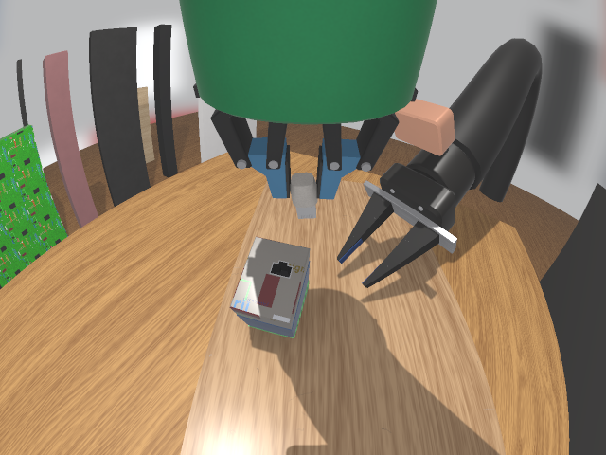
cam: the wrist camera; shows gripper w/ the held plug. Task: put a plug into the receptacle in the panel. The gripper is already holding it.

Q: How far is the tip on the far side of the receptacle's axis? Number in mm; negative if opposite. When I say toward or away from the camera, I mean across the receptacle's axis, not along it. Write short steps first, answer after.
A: Tip at (307, 214), receptacle at (281, 270)
Gap along the axis ≈ 12.7 mm
Pushed straight in, it lands at (306, 225)
Its miss has a component of 43.6 px away from the camera
Scale that way ≈ 1.35 px/mm
Offset = 43.6 / 1.35 = 32.3 mm
Answer: 32.3

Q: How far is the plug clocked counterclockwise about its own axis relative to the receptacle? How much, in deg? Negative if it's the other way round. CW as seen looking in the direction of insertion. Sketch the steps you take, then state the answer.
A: Across its tip, its midline runs from (298, 215) to (316, 214)
Matched to the receptacle, that would run from (298, 213) to (316, 215)
So it's rolled about 13° counterclockwise
Answer: 13
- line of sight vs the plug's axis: 37°
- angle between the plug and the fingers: 6°
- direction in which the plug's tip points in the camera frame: [0.09, 0.55, 0.83]
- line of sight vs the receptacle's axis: 23°
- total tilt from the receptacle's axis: 6°
